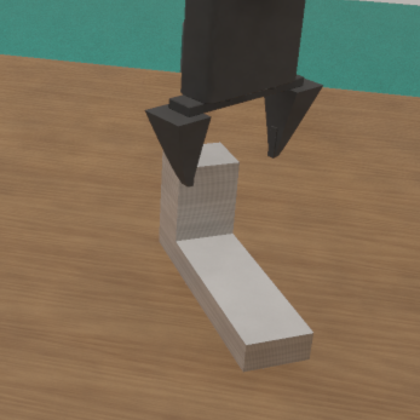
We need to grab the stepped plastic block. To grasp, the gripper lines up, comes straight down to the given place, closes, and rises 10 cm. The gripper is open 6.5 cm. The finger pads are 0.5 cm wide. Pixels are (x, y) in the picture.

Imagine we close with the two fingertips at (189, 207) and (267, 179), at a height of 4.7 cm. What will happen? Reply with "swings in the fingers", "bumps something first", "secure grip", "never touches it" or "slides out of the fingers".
slides out of the fingers
